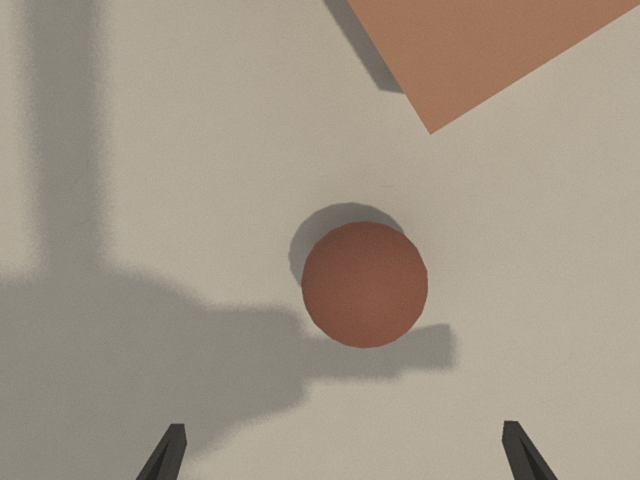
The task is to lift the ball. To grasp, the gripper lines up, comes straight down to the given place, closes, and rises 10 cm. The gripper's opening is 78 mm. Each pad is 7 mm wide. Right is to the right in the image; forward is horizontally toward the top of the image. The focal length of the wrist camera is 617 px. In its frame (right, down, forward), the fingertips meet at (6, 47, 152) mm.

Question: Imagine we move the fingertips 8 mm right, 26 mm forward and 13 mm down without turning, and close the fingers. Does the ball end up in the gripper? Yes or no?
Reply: No
